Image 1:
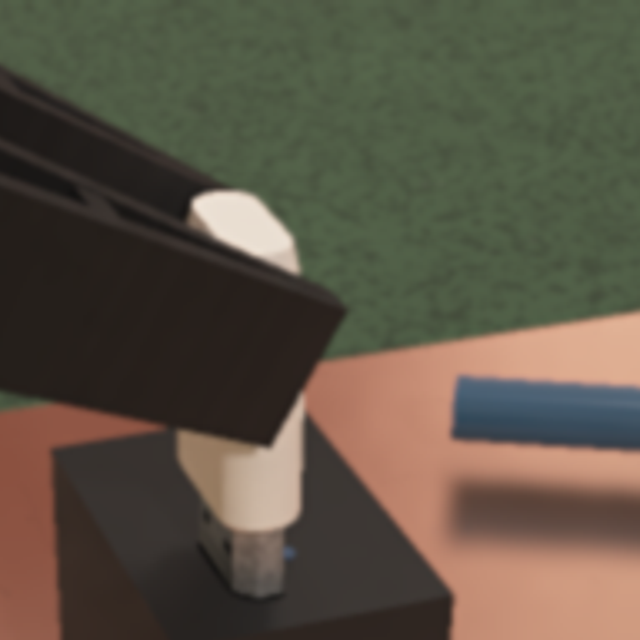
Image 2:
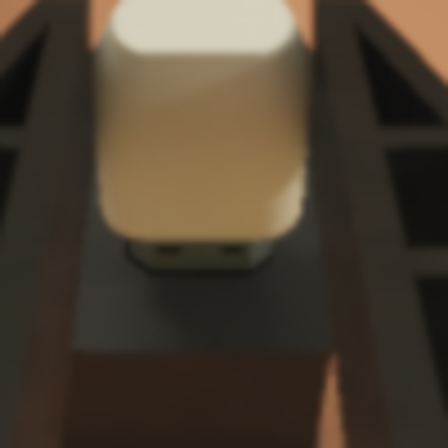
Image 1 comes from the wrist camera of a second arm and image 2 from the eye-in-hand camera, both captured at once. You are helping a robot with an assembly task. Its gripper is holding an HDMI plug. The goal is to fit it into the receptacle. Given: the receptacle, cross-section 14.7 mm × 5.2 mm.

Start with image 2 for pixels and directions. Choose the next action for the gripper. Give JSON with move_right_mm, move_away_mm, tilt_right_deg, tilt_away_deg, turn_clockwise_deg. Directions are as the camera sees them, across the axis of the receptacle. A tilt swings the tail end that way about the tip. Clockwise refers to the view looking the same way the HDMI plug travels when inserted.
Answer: {"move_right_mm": -0.1, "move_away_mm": -0.1, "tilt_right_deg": 0, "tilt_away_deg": 0, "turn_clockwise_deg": 0}
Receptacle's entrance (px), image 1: x=236, y=564
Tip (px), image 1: x=237, y=563
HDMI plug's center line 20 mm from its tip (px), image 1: x=239, y=390
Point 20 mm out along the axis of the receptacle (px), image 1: x=237, y=391
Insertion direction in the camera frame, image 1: [-0.03, 0.79, 0.62]
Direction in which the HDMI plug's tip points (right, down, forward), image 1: [-0.03, 0.79, 0.62]
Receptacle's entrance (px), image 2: x=200, y=252
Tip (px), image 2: x=200, y=250
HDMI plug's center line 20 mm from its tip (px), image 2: x=201, y=140
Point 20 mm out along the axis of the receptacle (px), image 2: x=200, y=142
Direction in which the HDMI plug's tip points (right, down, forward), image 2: [0.00, 0.70, 0.71]
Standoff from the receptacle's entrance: 0 mm
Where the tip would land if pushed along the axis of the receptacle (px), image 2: x=200, y=251
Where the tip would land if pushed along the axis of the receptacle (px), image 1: x=237, y=564

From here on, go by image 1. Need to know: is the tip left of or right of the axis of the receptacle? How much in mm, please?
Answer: 0 mm
